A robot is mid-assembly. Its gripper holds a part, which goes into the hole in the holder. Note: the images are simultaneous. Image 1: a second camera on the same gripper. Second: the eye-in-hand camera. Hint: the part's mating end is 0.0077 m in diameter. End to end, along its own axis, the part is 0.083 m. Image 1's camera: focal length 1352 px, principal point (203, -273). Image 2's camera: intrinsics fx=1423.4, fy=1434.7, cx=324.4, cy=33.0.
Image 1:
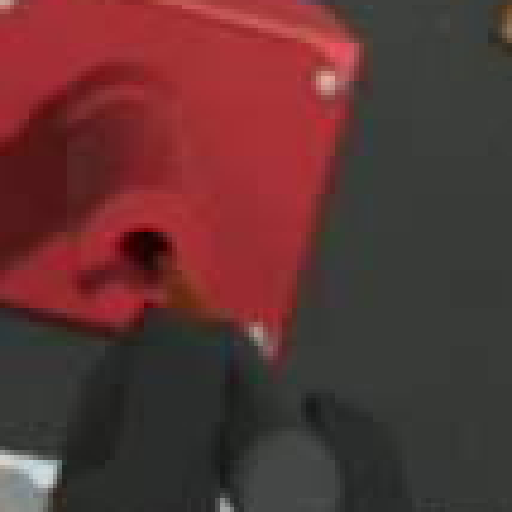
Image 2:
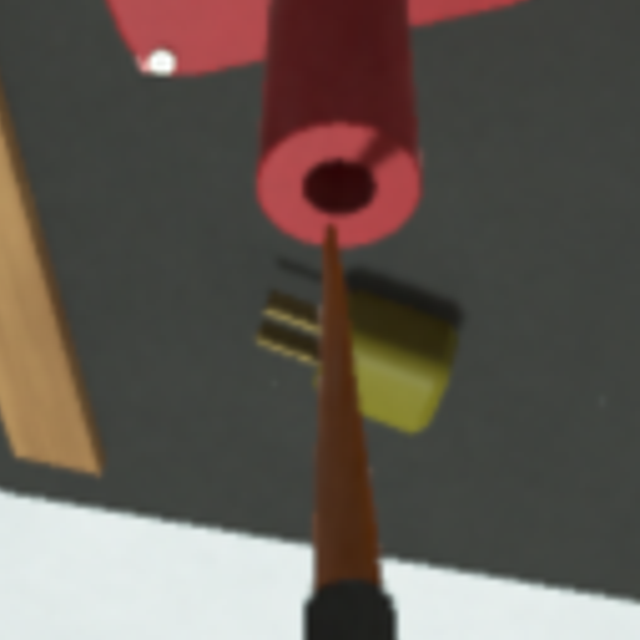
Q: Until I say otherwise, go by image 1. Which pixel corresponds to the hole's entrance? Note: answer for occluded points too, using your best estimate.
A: (143, 259)
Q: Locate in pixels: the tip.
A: (162, 258)
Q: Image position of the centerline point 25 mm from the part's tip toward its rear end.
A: (187, 306)
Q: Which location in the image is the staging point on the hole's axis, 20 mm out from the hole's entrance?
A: (153, 320)
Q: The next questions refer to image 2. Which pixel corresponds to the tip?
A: (330, 228)
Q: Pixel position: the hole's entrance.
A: (339, 187)
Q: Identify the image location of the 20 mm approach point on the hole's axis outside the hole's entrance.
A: (339, 304)
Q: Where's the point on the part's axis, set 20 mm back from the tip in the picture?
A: (337, 368)
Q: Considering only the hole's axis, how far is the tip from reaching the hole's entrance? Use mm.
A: 4.4 mm
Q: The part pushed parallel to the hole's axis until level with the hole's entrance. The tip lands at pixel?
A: (330, 204)
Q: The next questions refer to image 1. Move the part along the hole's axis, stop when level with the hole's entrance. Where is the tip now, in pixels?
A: (159, 246)
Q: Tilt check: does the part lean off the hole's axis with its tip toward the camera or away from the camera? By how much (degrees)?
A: 8.5° away
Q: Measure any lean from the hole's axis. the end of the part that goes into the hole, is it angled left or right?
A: left
